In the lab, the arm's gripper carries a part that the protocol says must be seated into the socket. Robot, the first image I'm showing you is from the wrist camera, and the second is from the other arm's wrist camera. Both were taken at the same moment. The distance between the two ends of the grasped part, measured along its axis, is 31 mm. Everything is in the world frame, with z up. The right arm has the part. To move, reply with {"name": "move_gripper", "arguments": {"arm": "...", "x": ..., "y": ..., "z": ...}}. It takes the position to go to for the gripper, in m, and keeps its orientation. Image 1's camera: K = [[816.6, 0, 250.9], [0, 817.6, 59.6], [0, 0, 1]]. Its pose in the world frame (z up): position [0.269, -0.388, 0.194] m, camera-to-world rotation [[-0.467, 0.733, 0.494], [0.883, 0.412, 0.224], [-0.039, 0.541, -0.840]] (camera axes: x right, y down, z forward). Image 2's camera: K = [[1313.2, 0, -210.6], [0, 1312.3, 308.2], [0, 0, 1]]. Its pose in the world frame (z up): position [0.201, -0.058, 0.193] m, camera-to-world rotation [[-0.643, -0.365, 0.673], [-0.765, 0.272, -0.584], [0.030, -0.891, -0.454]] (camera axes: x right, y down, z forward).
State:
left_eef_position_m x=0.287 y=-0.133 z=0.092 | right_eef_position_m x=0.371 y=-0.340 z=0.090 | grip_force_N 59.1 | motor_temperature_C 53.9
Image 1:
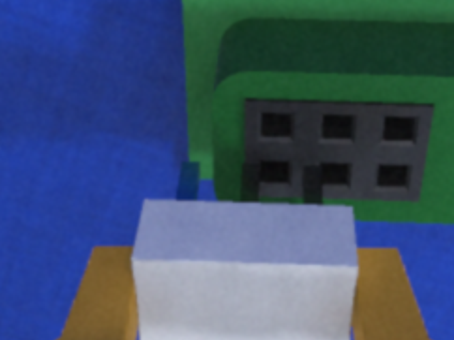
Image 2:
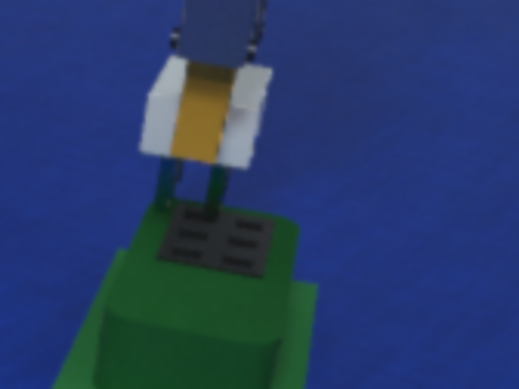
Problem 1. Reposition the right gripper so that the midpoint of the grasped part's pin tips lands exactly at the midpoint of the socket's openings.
{"name": "move_gripper", "arguments": {"arm": "right", "x": 0.356, "y": -0.329, "z": 0.087}}
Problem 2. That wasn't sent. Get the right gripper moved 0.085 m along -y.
{"name": "move_gripper", "arguments": {"arm": "right", "x": 0.371, "y": -0.425, "z": 0.090}}
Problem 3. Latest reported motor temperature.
53.9 C
